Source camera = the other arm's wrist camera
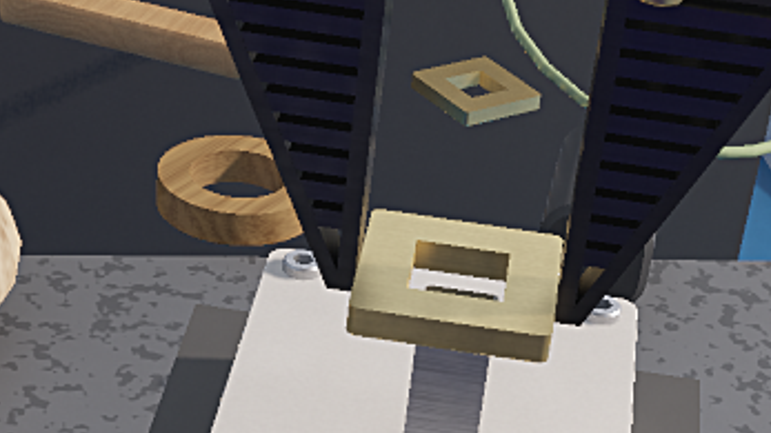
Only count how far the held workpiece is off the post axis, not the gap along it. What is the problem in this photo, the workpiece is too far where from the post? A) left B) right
A

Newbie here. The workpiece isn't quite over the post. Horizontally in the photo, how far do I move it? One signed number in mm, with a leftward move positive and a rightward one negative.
-0.7 mm

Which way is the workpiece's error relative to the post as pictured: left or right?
Left
